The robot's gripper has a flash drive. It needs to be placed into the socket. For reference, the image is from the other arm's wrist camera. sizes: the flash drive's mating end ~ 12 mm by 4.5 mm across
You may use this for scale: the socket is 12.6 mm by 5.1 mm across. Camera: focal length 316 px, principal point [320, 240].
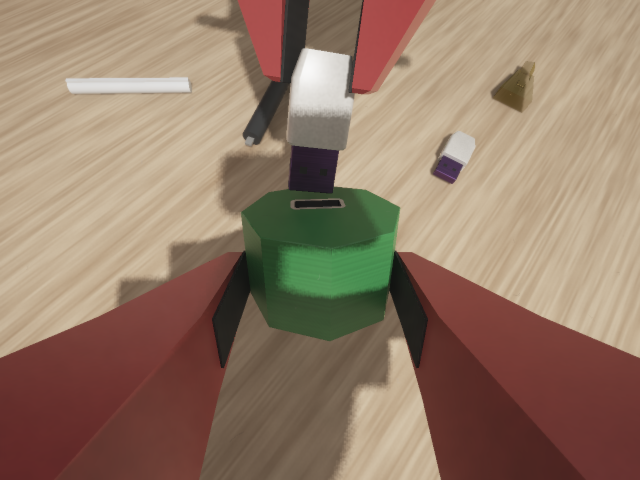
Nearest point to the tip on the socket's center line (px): [317, 192]
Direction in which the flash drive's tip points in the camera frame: [-0.13, 0.89, 0.45]
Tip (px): [310, 189]
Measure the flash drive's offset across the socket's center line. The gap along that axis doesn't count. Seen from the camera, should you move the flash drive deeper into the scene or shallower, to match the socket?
Shallower
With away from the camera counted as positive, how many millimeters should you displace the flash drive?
-2.3 mm
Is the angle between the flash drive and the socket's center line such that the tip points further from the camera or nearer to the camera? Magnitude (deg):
Nearer, 1 degree
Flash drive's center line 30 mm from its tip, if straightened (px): [308, 64]
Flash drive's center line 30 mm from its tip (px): [325, 65]
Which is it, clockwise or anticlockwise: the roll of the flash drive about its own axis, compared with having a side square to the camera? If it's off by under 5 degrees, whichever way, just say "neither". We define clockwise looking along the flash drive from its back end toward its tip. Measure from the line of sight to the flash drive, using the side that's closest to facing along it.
Anticlockwise
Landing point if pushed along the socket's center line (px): [310, 200]
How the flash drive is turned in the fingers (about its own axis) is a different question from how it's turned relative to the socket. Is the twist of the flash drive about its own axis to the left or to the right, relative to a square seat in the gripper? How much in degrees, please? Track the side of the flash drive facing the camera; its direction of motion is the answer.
Right, 23 degrees
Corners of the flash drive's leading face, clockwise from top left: [287, 185], [330, 188], [332, 194], [288, 190]
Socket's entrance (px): [317, 203]
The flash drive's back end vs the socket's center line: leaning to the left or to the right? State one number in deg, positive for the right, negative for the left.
7
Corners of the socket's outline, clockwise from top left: [294, 201], [339, 199], [341, 206], [294, 208]
